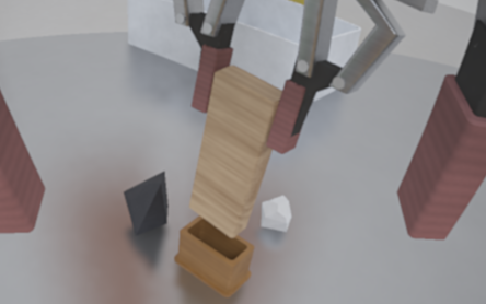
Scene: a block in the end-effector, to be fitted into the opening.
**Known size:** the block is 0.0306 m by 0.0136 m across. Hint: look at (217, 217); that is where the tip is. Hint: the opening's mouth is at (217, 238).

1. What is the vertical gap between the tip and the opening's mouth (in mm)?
11.5
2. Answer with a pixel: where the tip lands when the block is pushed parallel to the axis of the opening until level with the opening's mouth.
(214, 232)
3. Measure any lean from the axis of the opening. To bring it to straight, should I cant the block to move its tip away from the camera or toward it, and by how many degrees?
Tip toward the camera, 3.4°
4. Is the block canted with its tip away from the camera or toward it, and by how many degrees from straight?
Tip away from the camera, 3.4°
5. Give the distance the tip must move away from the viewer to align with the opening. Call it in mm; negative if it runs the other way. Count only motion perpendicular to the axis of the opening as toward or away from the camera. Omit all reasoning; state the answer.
-4.3
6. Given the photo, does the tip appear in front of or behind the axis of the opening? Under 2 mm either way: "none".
behind
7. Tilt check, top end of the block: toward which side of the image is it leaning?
Right
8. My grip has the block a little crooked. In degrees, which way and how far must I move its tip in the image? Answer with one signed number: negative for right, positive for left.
-4.6°
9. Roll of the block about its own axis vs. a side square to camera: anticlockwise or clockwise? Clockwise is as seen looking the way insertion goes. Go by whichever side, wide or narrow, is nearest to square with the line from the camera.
clockwise
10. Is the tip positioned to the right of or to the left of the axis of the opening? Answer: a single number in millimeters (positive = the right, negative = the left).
-1.7
